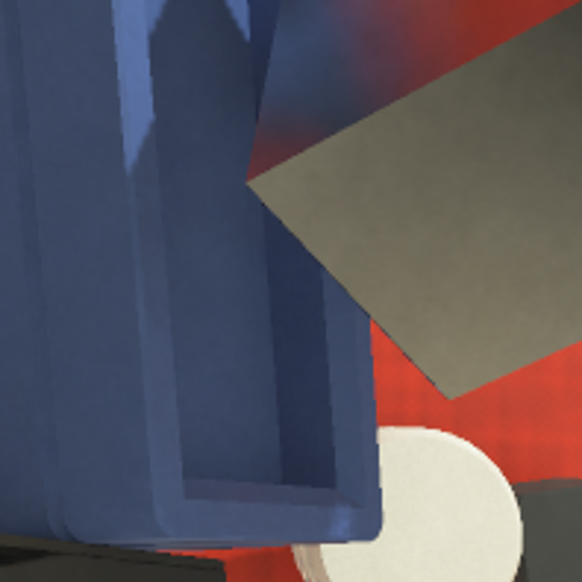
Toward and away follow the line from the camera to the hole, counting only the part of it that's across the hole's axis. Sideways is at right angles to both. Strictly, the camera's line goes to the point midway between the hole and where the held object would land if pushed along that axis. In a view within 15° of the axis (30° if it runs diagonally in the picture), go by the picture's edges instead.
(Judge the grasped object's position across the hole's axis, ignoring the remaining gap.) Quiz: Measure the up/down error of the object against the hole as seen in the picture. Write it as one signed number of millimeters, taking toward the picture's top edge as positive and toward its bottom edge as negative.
+4.8 mm

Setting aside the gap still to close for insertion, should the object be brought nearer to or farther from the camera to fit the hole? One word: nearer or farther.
farther

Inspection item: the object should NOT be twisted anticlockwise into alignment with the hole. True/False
False

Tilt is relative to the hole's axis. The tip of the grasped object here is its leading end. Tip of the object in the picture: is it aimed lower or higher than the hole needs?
lower
